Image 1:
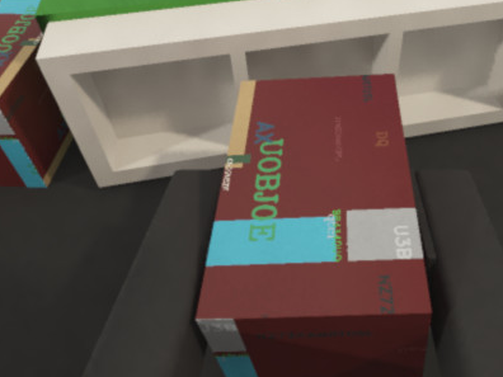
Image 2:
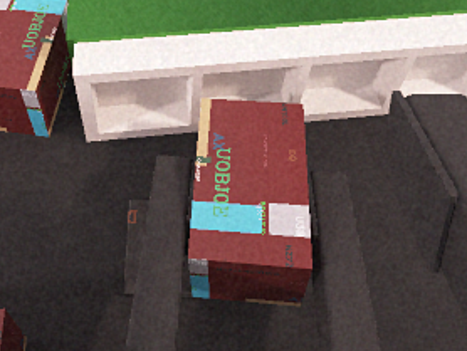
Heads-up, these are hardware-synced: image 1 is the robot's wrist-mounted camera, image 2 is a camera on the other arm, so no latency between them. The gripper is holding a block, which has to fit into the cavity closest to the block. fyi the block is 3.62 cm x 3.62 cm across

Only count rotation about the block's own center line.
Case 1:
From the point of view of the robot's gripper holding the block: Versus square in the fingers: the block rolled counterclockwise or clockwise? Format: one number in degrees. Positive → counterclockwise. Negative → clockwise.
4

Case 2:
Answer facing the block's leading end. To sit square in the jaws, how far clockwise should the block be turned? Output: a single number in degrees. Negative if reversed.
-4

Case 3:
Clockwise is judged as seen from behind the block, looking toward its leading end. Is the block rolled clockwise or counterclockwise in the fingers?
counterclockwise
